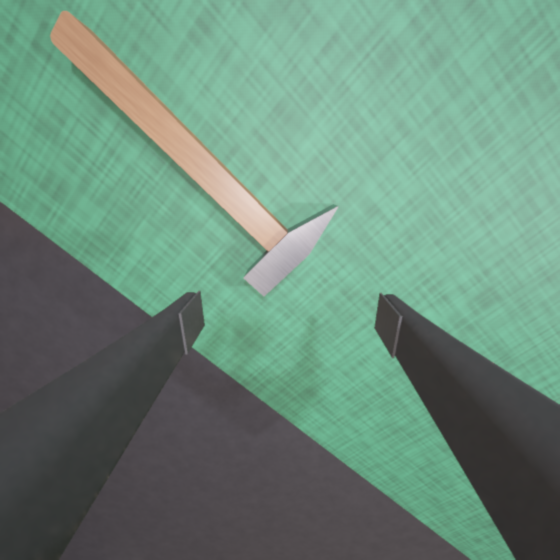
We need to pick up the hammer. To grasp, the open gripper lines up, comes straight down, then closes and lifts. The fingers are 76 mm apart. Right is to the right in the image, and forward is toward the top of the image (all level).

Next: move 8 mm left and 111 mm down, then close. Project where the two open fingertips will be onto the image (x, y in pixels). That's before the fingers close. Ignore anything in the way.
(235, 249) and (324, 249)

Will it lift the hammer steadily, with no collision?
Yes
